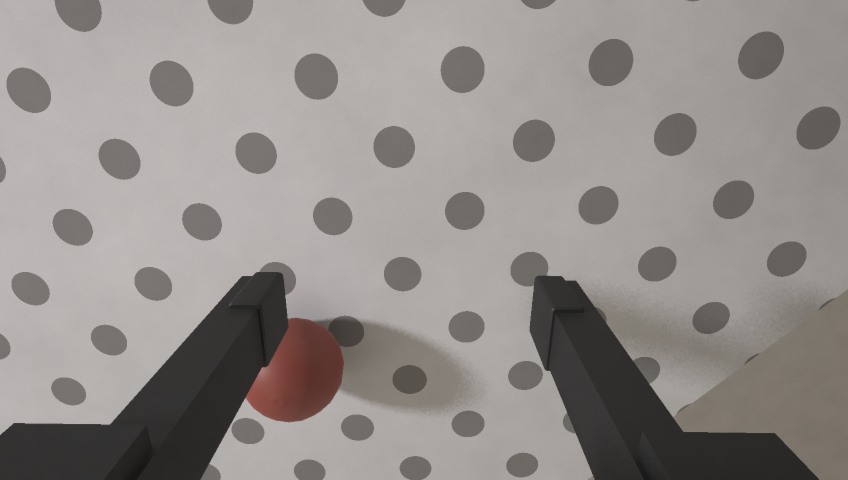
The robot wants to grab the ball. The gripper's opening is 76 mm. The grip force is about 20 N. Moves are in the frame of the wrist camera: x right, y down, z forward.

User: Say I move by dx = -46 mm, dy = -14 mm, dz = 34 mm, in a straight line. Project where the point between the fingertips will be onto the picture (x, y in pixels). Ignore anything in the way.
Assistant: (290, 254)

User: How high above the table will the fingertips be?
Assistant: 25 mm

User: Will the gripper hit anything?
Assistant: No

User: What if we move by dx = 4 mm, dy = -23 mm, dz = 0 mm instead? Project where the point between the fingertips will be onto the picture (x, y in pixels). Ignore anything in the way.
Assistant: (422, 229)

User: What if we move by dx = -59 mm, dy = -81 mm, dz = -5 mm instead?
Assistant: (210, 34)

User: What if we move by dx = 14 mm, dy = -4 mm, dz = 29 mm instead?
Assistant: (448, 281)

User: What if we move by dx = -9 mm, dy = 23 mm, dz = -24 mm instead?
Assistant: (372, 402)
